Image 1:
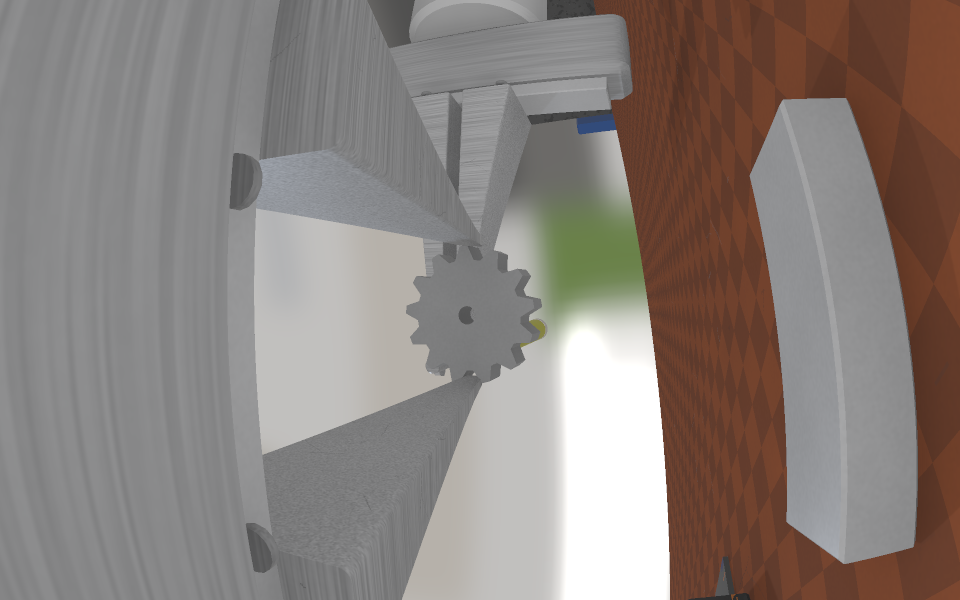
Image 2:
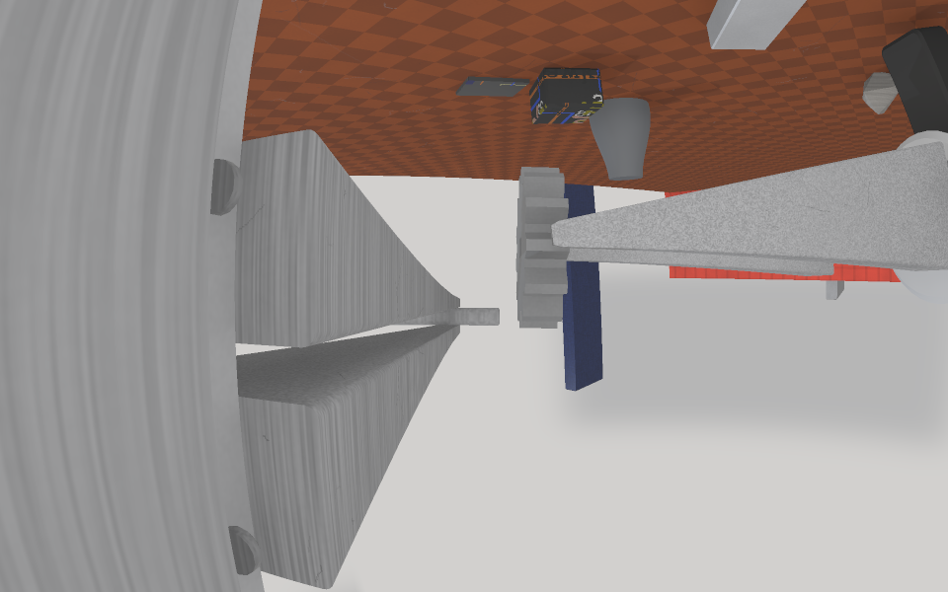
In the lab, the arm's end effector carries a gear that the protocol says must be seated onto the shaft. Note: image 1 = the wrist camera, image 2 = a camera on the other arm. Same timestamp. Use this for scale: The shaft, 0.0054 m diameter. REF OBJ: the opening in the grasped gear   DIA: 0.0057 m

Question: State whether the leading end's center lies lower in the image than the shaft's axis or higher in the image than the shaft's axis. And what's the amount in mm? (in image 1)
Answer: 13 mm higher
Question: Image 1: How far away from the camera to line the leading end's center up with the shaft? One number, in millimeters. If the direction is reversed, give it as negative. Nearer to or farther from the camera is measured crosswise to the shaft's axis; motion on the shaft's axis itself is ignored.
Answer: 24
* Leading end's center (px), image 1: (478, 313)
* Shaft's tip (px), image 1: (431, 366)
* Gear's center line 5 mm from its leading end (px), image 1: (472, 314)
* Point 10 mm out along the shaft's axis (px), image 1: (418, 370)
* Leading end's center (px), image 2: (520, 247)
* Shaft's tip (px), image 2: (499, 316)
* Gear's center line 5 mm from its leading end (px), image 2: (539, 247)
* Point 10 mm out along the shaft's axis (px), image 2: (532, 316)
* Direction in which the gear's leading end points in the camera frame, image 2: [-1.00, -0.01, 0.03]
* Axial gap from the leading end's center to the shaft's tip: 5 mm
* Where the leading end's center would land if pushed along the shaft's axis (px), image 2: (501, 247)
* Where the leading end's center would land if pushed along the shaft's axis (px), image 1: (483, 312)
